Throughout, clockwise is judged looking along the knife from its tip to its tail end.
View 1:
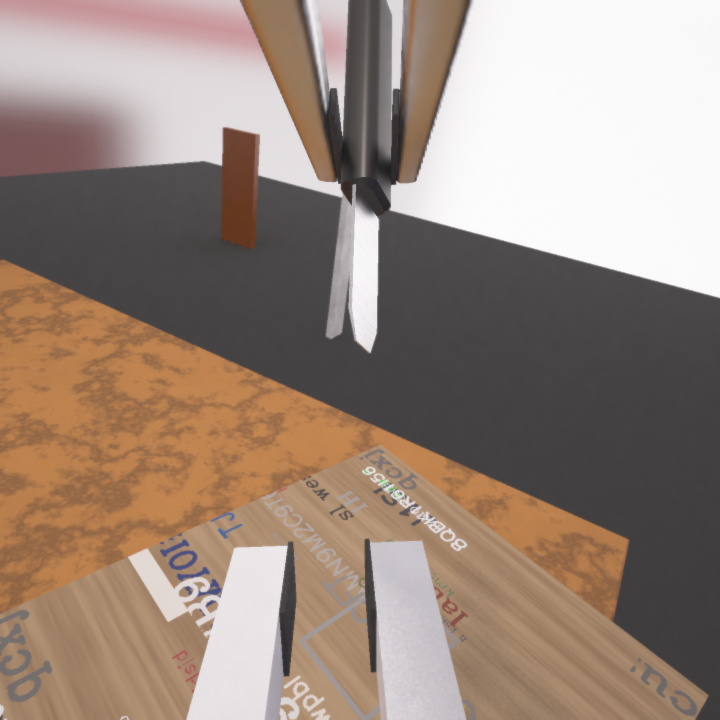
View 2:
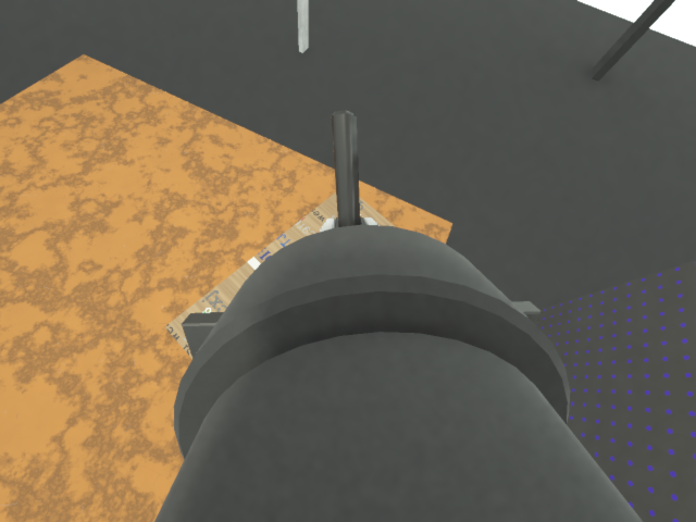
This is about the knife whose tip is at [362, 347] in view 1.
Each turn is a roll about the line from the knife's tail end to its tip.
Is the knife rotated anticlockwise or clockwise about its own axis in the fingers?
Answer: Anticlockwise
